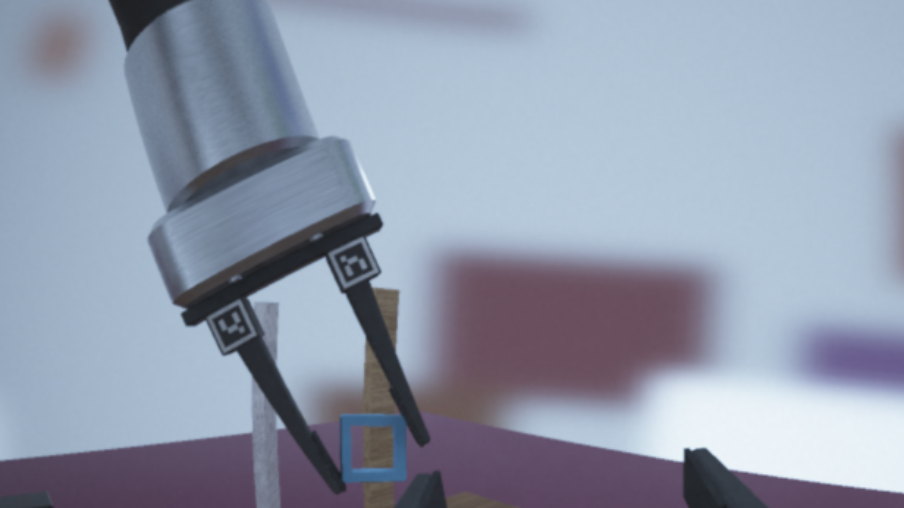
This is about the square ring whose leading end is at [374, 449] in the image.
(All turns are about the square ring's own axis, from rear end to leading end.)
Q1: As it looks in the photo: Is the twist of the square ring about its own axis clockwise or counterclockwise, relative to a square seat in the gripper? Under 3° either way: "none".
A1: Clockwise
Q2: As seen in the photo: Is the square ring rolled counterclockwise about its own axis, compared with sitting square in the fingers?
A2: No
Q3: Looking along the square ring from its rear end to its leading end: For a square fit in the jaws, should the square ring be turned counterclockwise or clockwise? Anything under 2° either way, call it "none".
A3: Clockwise
